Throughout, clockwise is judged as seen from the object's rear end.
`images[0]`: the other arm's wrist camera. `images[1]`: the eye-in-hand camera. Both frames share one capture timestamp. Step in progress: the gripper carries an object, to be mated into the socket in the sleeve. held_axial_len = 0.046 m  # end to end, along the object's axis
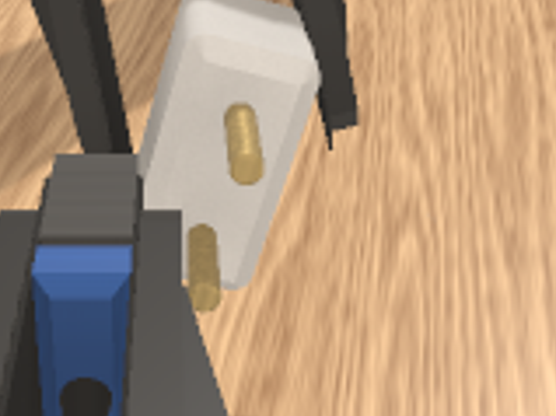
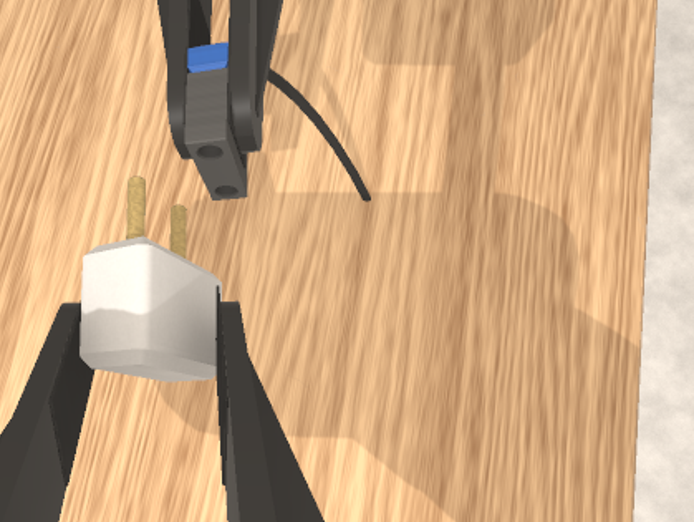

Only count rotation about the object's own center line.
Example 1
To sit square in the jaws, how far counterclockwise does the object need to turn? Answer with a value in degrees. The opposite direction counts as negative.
-30
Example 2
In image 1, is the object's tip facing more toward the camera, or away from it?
Toward
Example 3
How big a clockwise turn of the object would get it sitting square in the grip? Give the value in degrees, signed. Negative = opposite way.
30
